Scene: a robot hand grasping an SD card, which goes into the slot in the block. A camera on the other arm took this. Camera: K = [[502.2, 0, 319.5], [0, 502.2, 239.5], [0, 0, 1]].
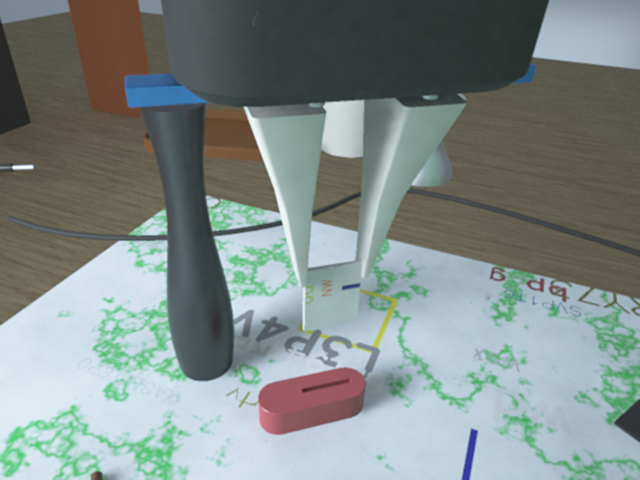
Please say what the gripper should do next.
It's lined up and straight, so guide it straight in.
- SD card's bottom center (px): (330, 325)
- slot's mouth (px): (326, 385)
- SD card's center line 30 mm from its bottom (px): (333, 269)
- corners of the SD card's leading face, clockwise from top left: (302, 328), (355, 318), (356, 321), (304, 331)
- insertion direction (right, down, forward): [-0.03, 0.84, 0.54]
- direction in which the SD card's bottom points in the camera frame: [-0.03, 0.84, 0.54]
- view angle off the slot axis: 40.9°
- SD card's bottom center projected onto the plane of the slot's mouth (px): (326, 385)
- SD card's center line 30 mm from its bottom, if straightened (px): (333, 269)
